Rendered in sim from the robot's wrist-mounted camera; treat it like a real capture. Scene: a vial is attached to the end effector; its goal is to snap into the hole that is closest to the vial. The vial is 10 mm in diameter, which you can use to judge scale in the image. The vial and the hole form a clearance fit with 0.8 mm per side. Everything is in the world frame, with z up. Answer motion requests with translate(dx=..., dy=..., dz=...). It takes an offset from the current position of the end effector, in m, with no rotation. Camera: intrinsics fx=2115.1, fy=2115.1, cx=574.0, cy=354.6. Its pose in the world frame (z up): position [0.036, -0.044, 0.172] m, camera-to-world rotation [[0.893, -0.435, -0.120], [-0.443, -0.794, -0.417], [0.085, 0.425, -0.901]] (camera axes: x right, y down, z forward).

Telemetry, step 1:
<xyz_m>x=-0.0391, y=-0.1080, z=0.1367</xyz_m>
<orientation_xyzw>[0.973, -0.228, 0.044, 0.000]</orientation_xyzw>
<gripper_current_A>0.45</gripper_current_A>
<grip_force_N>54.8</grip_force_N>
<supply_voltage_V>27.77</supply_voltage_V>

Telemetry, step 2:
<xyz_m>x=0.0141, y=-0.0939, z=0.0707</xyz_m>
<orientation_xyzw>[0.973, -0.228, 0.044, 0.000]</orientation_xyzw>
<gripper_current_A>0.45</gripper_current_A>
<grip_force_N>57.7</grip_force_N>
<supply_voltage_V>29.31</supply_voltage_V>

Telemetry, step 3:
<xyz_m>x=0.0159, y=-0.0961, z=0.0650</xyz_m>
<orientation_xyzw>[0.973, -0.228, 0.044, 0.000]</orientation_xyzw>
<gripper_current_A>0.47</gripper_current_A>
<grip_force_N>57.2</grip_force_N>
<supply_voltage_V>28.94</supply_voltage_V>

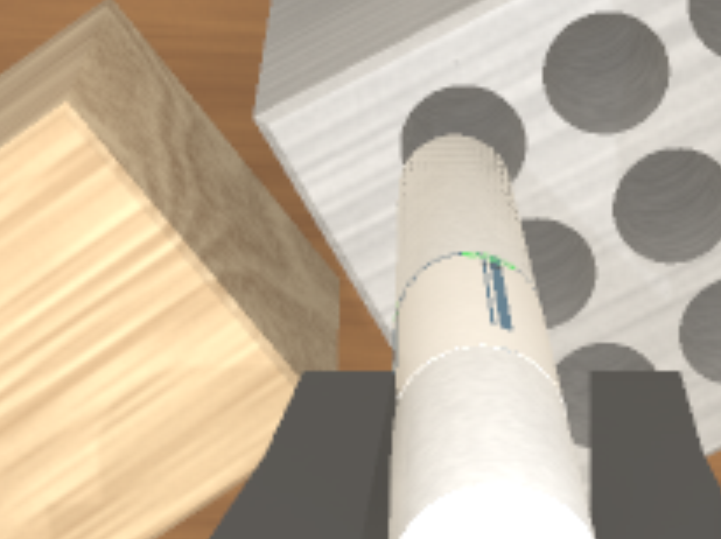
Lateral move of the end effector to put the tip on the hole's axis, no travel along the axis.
translate(dx=0.0015, dy=0.0007, dz=0.0000)
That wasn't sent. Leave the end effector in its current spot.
translate(dx=0.0000, dy=0.0000, dz=0.0000)
